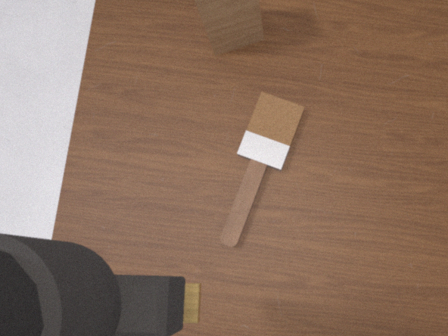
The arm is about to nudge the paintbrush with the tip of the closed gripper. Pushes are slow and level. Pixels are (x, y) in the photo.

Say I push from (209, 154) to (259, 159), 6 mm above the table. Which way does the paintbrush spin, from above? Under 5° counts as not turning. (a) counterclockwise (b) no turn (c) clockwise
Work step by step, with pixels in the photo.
In the photo, it goes mostly right.
The center of mass is at (261, 158).
The push's line passes through the center of mass.
Pushing right, through the center of mass, slides it with almost no turn.
Answer: b
